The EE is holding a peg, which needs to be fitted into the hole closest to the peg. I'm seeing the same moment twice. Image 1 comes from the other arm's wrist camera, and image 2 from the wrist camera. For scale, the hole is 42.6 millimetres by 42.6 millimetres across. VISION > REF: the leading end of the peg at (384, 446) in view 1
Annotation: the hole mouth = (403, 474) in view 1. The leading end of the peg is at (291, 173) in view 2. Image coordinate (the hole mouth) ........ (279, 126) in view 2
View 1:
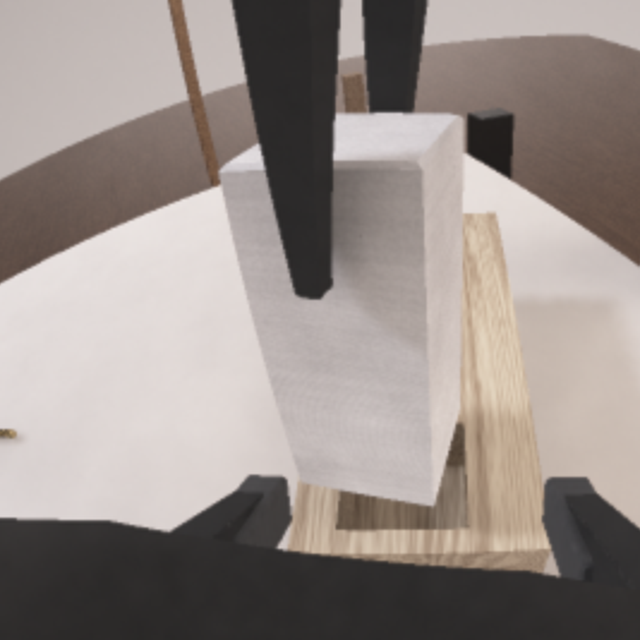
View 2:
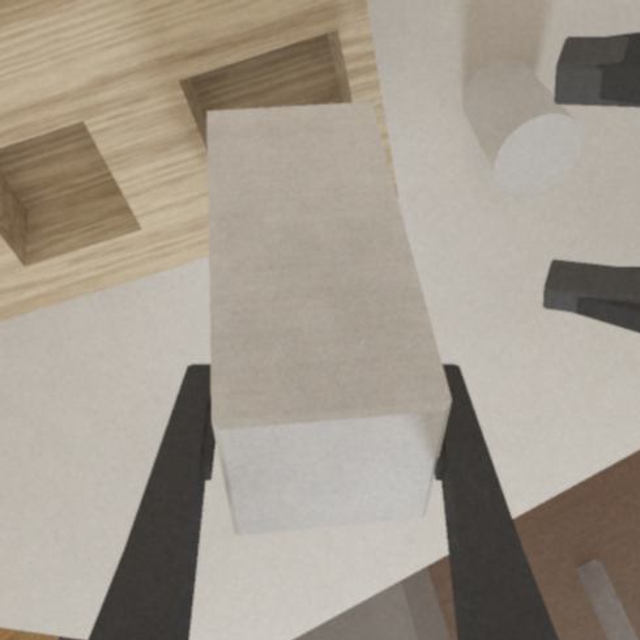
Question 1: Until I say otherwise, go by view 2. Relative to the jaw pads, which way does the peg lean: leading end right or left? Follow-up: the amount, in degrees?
left, 6°
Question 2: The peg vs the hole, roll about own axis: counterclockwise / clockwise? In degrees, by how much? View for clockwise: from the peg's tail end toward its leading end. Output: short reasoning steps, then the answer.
Across its leading end, its midline runs from (220, 177) to (362, 169)
Matched to the hole, that would run from (223, 190) to (361, 155)
So it's rolled about 12° clockwise
So: clockwise, 12°
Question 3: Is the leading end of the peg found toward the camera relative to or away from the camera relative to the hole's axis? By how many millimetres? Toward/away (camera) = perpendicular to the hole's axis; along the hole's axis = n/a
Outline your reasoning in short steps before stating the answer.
View 2: leading end at (291, 173), hole at (279, 126)
View 1: leading end at (384, 446), hole at (403, 474)
Let g be the gap along the axis, d the offset away from view 2's camera, and s the offset to the right in view 2
s ≈ -0.4 mm
In view 2 it looks 12.2 mm out along the axis: 0.54 g + 0.84 d = 12.2
In view 1 it looks -4.6 mm across the axis (right is positive): -0.99 d - 0.15 s = -4.6
Solving: g = 15.3 mm, d = 4.7 mm
So: away, 4.7 mm
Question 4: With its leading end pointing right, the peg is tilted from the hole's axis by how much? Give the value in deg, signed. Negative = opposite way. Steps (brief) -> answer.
Leading end at (291, 173)
50 mm back along its center line: (309, 305)
If it were straight, that would be at (330, 301)
The difference has a component of 21.2 px left
At about 4.38 px/mm, that's 21.2 / 4.38 = 4.8 mm
Its tail end leans asin(4.8 / 50) = 6° that way, so its leading end points right
So: +6
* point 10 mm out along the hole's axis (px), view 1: (400, 456)
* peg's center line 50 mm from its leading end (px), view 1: (368, 313)
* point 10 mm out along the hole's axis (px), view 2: (285, 147)
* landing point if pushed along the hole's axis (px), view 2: (282, 141)
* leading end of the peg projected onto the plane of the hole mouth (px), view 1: (389, 473)
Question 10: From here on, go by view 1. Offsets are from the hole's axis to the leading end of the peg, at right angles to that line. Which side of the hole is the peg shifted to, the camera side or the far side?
The far side, 1.3 mm.
